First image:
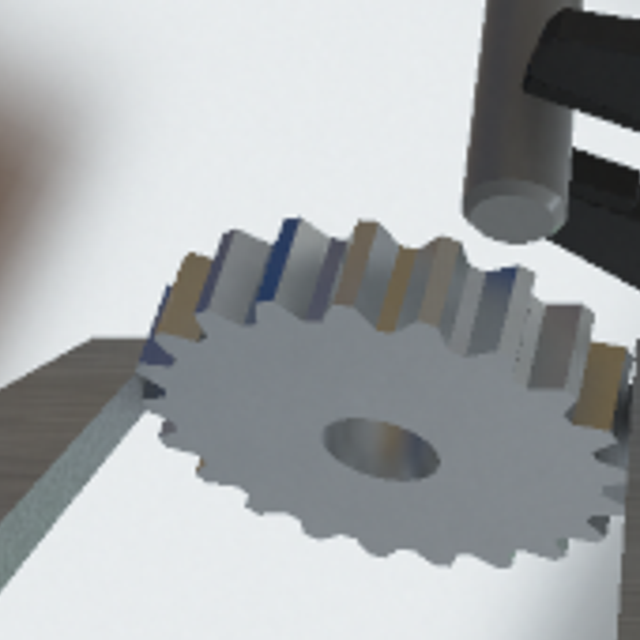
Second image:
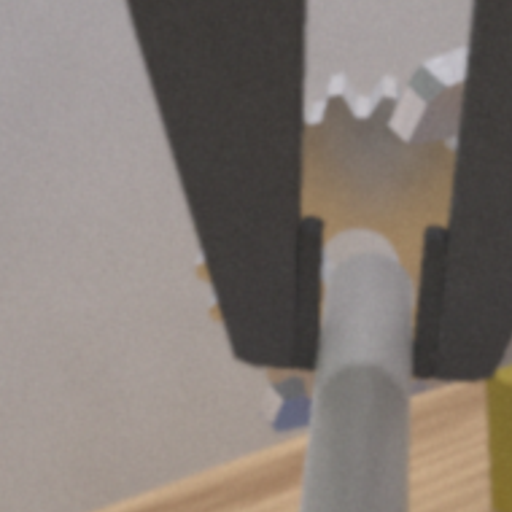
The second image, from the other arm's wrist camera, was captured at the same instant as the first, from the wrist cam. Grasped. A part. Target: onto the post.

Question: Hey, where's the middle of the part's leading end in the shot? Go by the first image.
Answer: x=401, y=371
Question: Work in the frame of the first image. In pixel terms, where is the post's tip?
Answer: x=512, y=220
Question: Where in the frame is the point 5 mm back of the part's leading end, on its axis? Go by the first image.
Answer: x=389, y=417
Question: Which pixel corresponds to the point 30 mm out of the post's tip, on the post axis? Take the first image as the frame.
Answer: x=487, y=497
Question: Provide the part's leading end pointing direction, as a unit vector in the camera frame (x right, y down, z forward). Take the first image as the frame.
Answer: [0.15, -0.80, 0.58]
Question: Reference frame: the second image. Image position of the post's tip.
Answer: x=370, y=286
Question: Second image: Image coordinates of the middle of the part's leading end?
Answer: x=359, y=266
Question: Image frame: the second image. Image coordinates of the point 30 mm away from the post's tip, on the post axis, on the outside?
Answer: x=378, y=166
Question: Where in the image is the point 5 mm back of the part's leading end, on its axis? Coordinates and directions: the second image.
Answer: x=360, y=251
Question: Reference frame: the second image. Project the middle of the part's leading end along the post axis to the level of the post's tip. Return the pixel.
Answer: x=352, y=344
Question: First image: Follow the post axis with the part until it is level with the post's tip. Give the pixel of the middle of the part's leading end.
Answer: x=422, y=210
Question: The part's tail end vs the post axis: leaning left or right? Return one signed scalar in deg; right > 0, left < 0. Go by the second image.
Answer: -1
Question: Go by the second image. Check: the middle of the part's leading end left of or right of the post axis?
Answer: left
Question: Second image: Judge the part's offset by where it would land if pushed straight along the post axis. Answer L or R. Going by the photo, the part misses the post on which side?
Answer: L
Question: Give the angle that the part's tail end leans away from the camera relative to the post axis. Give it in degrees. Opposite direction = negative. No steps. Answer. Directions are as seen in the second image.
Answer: 7
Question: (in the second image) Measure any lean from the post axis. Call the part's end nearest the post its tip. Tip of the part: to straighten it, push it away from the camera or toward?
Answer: Away
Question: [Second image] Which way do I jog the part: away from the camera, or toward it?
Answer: toward
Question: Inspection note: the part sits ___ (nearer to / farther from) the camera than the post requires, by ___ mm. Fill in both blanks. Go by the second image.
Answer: Farther from, 8.7 mm
